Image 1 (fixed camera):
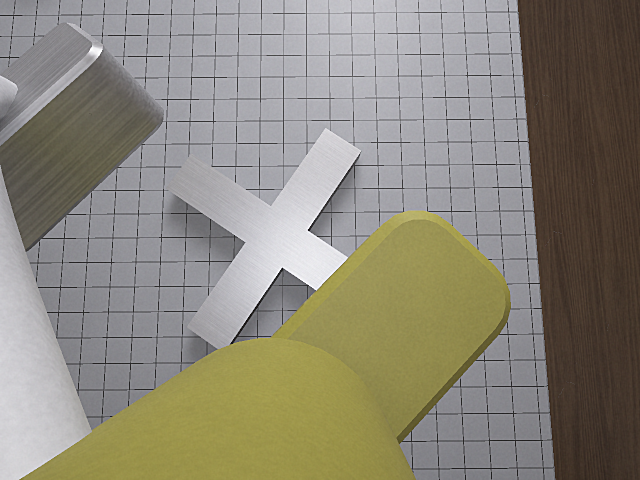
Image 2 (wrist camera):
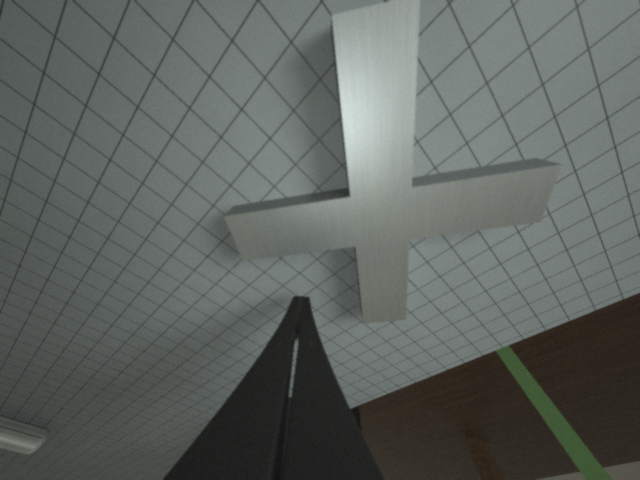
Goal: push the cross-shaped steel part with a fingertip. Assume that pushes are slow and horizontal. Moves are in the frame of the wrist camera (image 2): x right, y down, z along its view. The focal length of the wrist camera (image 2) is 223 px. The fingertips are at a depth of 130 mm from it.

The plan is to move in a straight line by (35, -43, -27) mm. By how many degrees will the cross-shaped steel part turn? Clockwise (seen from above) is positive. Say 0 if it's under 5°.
0

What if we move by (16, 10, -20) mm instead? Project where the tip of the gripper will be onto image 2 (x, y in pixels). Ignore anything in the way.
(329, 329)
